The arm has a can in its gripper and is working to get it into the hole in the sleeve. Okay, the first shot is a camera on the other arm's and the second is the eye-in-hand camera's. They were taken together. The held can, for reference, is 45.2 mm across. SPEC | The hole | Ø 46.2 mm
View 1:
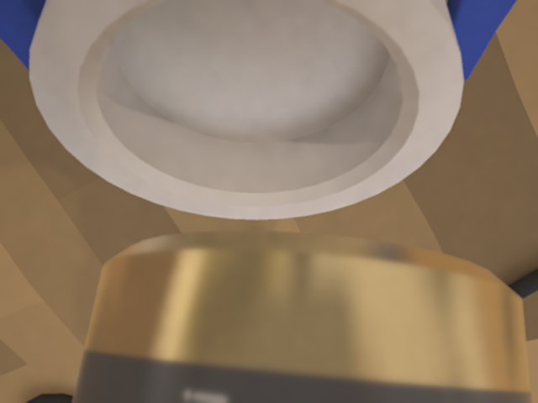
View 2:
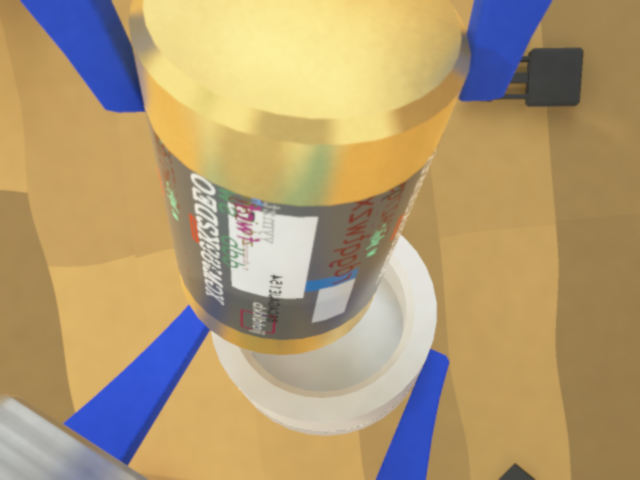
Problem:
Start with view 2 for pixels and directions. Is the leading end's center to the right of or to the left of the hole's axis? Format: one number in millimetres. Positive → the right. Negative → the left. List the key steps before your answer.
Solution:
Leading end at (281, 265), hole at (322, 304)
Gap along the axis ≈ 25.8 mm
Pushed straight in, it lands at (292, 305)
Its miss has a component of 29.8 px to the left
Scale that way ≈ 3.65 px/mm
Offset = 29.8 / 3.65 = 8.2 mm
Final answer: -8.2
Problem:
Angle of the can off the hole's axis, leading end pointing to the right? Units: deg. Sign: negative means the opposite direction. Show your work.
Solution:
Leading end at (281, 265)
50 mm back along its center line: (298, 101)
If it were straight, that would be at (241, 124)
The difference has a component of 60.7 px to the right
At about 6.57 px/mm, that's 60.7 / 6.57 = 9.2 mm
Its back end leans asin(9.2 / 50) = 11° that way, so its leading end points to the left
Final answer: -11
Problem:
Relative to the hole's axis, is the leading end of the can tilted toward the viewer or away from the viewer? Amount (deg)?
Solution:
Toward, 4 degrees
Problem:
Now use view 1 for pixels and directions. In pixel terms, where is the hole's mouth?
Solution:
(251, 129)
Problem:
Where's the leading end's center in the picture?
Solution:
(305, 279)
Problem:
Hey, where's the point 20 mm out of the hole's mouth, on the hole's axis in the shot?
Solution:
(248, 248)
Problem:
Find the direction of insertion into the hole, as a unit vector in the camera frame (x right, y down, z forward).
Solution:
[-0.01, -0.87, 0.49]
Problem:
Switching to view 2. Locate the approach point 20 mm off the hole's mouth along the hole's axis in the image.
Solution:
(318, 274)
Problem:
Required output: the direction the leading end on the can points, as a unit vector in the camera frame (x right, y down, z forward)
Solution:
[-0.13, 0.55, 0.82]
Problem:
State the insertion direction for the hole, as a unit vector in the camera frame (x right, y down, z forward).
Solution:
[0.04, 0.47, 0.88]
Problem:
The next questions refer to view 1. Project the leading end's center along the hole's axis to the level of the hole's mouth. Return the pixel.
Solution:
(299, 111)
